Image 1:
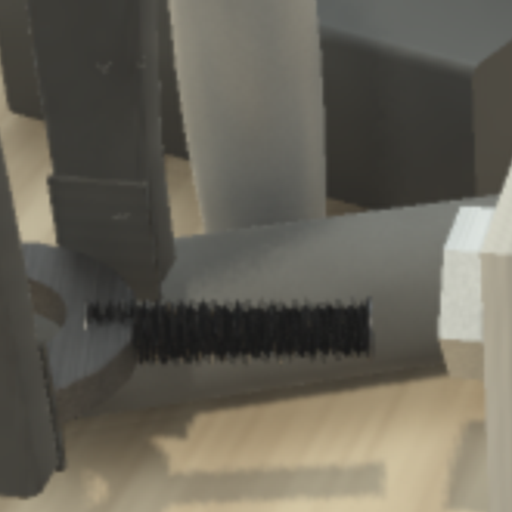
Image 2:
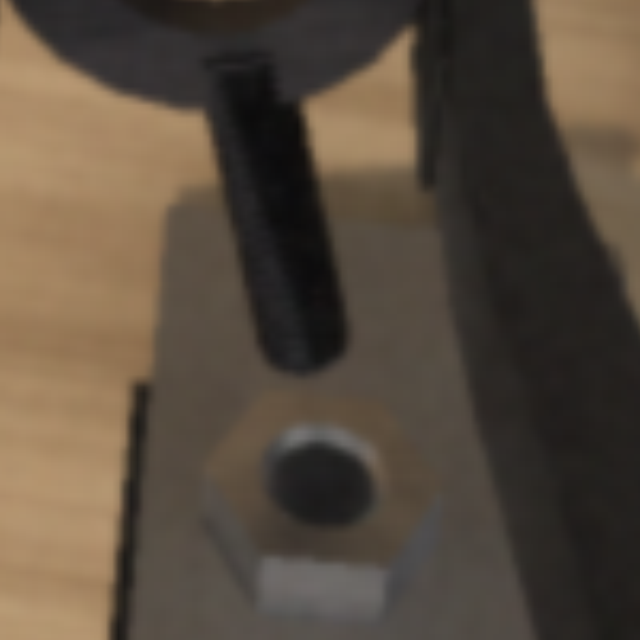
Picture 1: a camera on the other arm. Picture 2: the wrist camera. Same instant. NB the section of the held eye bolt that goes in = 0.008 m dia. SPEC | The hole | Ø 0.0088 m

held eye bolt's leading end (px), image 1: (372,329)
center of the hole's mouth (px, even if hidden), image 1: (455,292)
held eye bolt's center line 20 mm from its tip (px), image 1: (195,332)
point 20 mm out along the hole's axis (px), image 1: (284,278)
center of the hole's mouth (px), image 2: (323,475)
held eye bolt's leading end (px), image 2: (305,341)
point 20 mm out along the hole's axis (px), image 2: (342,283)
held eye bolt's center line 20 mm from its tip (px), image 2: (264,153)
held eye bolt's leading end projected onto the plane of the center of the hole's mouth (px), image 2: (296,429)
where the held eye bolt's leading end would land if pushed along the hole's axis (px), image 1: (453,336)
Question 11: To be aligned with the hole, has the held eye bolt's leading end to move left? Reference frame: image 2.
no
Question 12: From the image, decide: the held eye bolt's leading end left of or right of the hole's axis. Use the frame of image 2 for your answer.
left
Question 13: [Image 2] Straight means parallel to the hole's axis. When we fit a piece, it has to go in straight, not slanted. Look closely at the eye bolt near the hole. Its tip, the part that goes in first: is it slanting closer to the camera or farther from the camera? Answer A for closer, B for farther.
B
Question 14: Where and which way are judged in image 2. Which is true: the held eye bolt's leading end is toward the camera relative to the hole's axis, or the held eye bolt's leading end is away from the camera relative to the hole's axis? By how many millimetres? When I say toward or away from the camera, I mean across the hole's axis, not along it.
away, 4 mm
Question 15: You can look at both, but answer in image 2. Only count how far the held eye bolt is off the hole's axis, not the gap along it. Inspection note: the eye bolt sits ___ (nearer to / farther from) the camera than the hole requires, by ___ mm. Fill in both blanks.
Farther from, 4 mm
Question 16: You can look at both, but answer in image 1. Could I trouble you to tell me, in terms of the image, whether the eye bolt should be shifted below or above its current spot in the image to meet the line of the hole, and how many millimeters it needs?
Above, 5 mm
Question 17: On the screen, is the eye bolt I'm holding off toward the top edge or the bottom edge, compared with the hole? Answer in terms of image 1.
bottom
